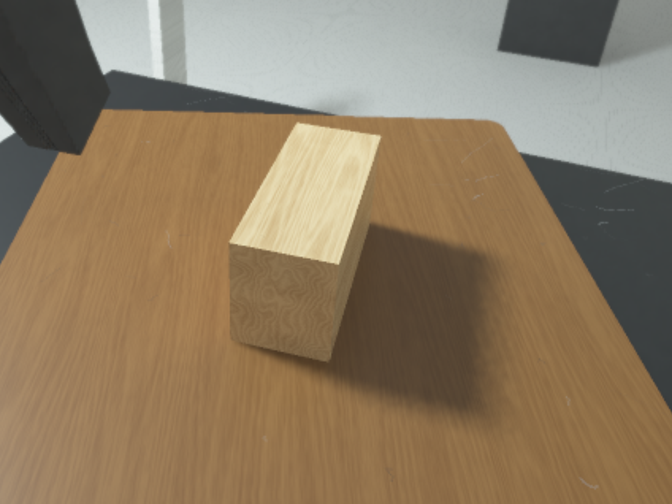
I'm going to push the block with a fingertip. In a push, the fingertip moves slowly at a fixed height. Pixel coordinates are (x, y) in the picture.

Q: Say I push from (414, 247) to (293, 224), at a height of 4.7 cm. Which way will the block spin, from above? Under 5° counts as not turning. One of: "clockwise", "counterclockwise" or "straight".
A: clockwise
